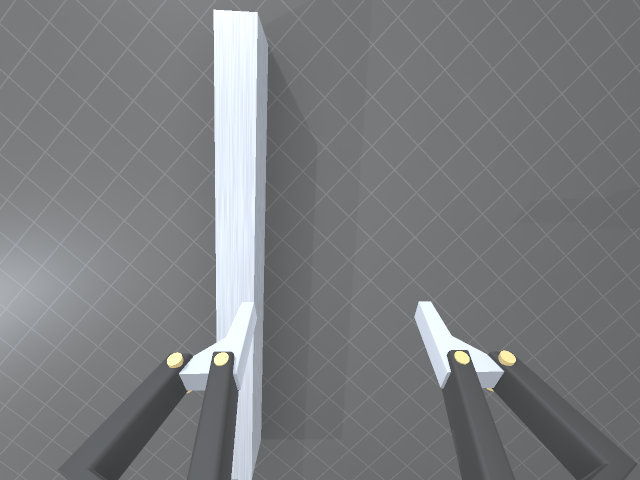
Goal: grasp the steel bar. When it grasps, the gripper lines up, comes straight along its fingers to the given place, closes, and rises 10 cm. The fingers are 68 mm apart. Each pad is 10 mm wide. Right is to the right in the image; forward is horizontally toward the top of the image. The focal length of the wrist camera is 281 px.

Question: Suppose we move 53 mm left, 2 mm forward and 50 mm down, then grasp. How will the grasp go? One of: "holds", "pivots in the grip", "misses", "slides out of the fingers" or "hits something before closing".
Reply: holds
